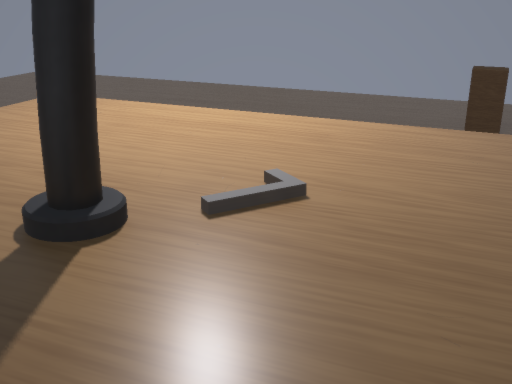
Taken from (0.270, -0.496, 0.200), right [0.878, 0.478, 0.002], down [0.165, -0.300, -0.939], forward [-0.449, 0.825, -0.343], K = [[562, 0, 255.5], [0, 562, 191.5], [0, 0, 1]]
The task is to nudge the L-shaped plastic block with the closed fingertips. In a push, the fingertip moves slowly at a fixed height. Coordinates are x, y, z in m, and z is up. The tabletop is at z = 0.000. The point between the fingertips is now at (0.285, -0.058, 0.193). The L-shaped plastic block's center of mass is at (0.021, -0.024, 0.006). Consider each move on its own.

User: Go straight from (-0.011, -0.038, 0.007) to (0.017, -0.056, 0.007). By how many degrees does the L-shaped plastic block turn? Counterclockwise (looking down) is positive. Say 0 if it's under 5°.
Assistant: 21

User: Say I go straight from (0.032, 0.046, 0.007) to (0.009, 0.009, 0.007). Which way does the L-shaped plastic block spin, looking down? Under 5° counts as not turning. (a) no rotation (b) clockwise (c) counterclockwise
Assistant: c

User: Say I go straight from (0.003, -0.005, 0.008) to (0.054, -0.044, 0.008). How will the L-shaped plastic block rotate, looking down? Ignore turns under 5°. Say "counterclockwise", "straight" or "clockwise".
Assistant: clockwise

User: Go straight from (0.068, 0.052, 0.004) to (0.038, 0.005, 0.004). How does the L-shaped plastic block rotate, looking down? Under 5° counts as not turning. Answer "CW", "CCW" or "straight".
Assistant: straight

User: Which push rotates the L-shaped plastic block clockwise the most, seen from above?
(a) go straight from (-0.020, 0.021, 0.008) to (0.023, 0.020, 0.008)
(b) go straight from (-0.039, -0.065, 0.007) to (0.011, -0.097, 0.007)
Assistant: (a)

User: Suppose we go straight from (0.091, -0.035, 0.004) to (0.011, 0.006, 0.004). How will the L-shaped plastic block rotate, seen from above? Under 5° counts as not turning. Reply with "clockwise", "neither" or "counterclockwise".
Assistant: counterclockwise

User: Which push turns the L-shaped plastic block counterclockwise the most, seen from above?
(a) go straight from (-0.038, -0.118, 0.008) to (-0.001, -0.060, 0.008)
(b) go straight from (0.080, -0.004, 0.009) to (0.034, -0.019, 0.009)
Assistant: (b)
